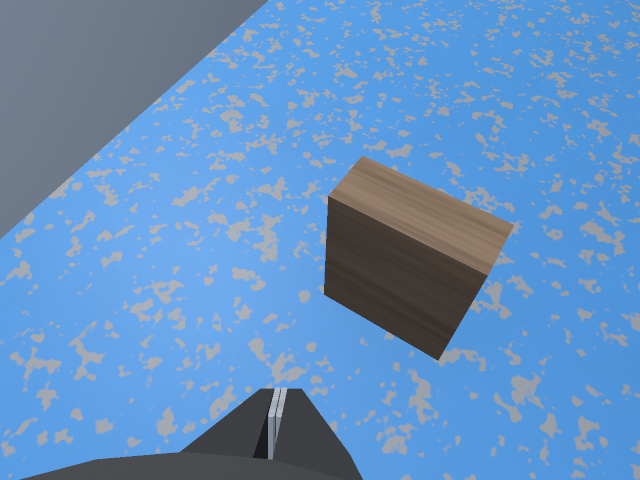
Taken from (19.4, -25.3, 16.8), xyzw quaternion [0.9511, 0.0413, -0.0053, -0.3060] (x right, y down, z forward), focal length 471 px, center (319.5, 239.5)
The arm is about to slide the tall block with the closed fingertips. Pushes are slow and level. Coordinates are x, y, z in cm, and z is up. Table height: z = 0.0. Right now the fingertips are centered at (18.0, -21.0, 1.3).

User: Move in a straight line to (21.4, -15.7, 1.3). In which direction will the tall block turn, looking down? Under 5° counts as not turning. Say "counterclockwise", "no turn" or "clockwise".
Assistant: clockwise

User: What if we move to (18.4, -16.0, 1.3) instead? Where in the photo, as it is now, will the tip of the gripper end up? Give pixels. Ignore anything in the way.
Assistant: (308, 279)

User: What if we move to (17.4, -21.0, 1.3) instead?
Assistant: (262, 410)

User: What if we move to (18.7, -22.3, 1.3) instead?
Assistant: (297, 455)

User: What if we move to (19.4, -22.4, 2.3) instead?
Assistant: (319, 455)

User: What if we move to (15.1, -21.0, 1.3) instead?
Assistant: (193, 403)

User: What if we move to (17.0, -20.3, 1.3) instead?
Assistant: (254, 386)
